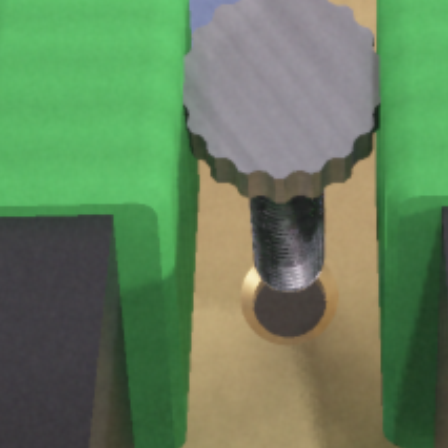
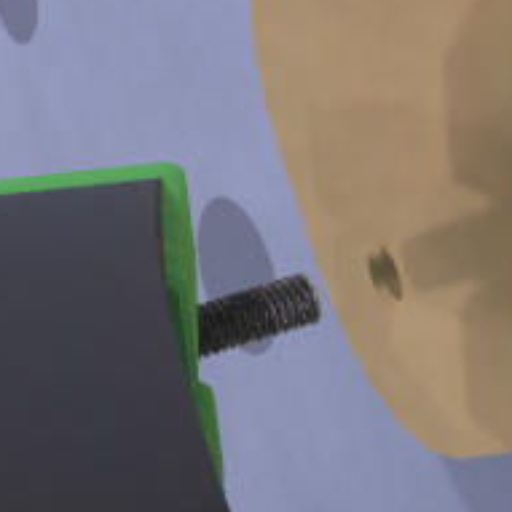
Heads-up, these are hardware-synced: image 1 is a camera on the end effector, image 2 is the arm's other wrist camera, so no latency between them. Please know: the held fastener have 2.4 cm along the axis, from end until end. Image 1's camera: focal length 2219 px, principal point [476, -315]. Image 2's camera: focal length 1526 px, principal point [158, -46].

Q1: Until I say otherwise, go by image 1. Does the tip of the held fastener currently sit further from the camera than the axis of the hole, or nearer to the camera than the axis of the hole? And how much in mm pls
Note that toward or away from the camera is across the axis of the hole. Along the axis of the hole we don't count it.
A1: 0.0 mm
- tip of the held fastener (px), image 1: [289, 259]
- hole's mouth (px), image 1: [289, 297]
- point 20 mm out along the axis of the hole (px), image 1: [282, 161]
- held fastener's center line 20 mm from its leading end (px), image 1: [283, 112]
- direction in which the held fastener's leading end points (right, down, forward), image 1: [-0.06, 0.56, 0.83]
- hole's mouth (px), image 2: [384, 276]
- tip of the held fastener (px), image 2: [310, 297]
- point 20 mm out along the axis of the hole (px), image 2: [135, 352]
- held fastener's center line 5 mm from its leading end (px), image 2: [248, 316]
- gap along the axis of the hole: 6.1 mm
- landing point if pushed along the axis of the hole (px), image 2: [384, 275]
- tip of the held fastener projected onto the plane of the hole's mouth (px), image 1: [291, 296]
